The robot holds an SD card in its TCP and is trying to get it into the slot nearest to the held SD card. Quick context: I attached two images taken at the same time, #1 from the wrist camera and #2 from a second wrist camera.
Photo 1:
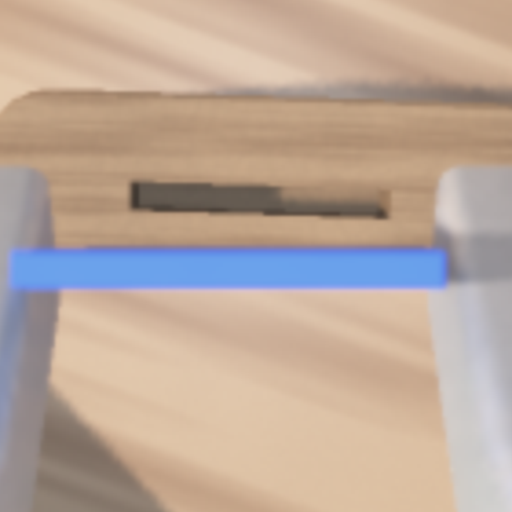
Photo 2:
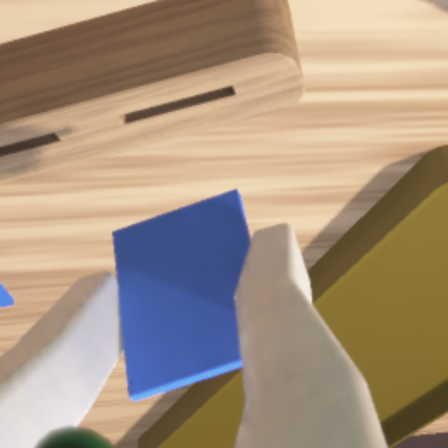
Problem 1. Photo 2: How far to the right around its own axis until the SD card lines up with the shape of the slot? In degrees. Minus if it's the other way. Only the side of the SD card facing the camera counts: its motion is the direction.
2
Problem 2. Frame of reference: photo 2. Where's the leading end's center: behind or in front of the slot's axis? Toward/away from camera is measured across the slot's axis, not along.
In front
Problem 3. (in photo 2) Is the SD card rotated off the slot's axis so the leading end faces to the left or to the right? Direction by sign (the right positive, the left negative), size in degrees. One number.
-5
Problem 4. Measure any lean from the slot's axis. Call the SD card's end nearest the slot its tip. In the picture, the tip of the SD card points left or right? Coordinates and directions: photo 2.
left
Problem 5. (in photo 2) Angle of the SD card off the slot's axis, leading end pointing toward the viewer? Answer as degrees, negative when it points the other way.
1
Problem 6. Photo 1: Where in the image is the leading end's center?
[263, 261]
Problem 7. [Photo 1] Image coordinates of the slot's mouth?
[260, 200]
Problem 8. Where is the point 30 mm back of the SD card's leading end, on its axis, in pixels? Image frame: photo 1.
[229, 269]
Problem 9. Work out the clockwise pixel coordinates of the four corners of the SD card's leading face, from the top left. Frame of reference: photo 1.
[106, 247], [423, 247], [423, 275], [106, 274]
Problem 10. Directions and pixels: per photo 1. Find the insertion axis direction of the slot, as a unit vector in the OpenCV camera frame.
[0.00, -0.05, 1.00]
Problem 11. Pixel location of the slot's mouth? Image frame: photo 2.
[177, 105]
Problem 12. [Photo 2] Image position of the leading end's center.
[176, 212]
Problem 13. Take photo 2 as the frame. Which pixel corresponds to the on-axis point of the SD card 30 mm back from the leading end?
[200, 365]
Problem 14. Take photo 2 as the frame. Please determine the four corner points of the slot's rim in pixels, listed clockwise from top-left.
[118, 115], [232, 85], [236, 94], [124, 124]
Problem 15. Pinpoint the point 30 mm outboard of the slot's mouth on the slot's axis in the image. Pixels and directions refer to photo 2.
[183, 221]
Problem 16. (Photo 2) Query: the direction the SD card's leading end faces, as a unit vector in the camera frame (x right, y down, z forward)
[-0.23, -0.81, 0.54]
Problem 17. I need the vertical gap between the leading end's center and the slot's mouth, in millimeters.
30.4 mm
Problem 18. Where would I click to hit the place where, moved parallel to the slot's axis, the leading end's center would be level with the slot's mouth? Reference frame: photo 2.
[171, 92]
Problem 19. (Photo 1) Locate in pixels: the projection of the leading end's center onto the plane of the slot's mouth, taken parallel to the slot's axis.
[258, 240]
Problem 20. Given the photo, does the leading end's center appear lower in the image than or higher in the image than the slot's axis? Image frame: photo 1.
Lower
